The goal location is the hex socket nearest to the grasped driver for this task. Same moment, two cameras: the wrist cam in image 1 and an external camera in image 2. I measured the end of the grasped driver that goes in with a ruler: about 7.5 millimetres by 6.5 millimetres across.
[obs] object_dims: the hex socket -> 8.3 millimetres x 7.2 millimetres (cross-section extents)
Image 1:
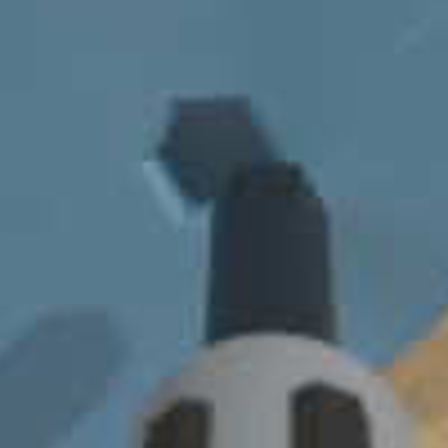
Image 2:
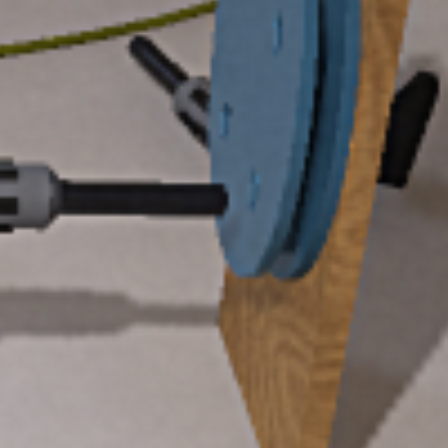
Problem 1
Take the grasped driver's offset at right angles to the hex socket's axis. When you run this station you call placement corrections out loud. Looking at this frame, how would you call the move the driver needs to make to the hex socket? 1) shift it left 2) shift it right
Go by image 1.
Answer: 1
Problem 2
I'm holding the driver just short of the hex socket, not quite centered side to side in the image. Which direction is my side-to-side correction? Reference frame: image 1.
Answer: Leftward.
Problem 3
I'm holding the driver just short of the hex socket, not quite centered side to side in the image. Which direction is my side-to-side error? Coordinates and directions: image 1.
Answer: Rightward.
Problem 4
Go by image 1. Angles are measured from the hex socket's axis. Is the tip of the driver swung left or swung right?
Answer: It's swung left.
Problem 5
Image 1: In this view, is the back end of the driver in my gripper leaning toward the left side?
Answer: No
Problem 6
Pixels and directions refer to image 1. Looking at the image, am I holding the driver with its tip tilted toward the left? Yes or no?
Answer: Yes
